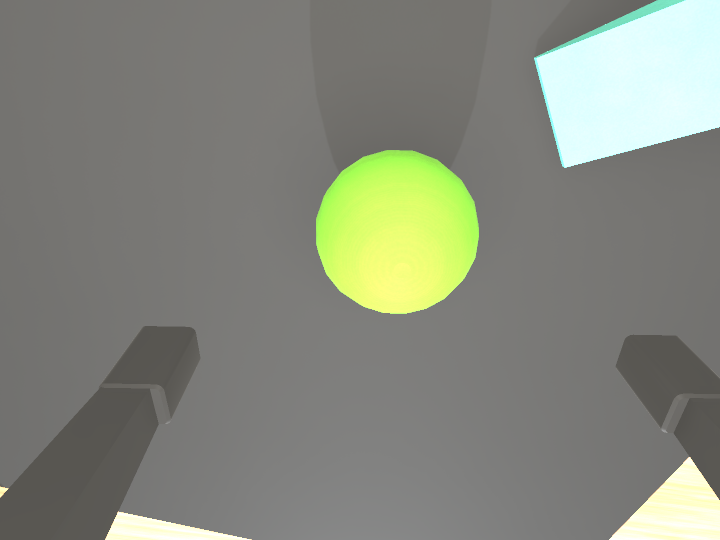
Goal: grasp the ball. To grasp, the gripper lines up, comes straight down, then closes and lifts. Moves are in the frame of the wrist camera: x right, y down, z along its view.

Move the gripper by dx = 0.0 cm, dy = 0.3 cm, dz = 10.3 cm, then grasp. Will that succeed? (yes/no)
no
